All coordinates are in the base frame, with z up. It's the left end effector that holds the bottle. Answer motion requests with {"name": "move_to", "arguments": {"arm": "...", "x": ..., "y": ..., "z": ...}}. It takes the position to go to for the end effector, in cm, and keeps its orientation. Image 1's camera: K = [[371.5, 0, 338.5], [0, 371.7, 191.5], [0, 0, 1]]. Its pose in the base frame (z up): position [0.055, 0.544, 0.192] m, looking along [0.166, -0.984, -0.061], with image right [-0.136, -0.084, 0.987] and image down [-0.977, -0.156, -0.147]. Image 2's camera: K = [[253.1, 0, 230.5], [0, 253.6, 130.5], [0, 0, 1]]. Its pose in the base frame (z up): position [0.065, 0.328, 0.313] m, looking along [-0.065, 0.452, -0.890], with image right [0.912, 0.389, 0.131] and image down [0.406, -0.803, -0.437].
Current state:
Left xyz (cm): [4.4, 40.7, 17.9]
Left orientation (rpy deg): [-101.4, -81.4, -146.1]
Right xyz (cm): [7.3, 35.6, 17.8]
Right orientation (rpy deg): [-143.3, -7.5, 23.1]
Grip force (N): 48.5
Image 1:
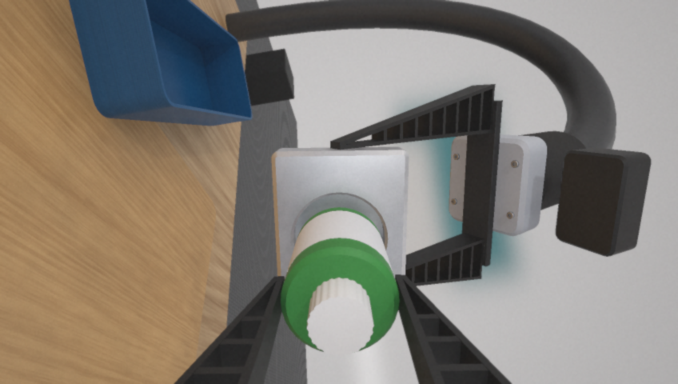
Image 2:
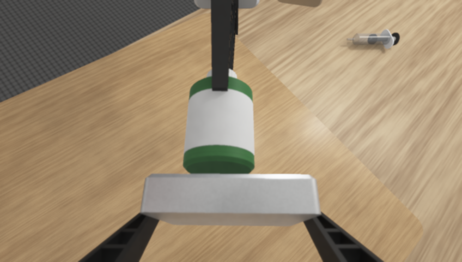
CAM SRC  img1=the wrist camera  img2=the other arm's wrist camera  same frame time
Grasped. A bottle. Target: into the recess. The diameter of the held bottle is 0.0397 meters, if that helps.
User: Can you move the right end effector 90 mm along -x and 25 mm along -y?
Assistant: {"name": "move_to", "arguments": {"arm": "right", "x": -1.7, "y": 33.1, "z": 17.8}}

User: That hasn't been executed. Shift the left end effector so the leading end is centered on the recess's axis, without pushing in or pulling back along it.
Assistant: {"name": "move_to", "arguments": {"arm": "left", "x": 4.4, "y": 40.7, "z": 17.9}}
